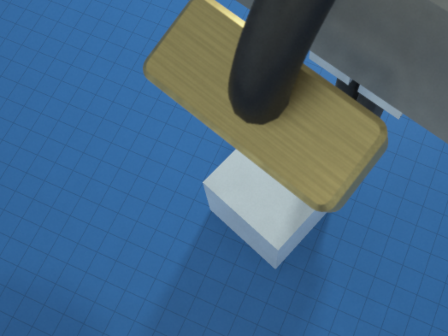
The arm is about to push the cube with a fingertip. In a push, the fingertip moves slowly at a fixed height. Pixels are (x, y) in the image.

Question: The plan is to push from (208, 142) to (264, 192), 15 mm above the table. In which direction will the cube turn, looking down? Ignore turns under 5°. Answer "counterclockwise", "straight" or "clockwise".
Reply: straight
